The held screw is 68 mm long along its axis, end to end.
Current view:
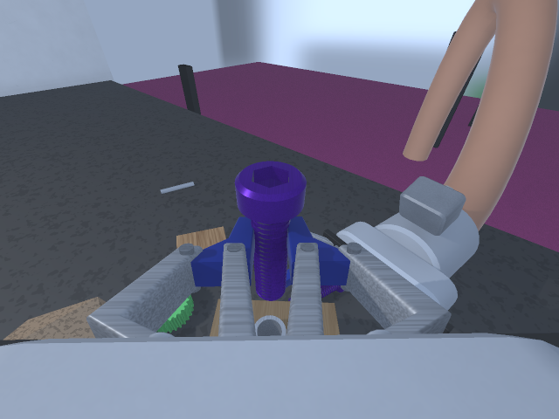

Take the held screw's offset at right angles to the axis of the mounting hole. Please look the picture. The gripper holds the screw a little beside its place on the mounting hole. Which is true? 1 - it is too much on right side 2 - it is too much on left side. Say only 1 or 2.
1
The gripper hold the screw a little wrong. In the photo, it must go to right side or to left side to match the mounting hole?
Left side
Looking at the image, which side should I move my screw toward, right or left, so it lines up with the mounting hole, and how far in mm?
Left, 1 mm
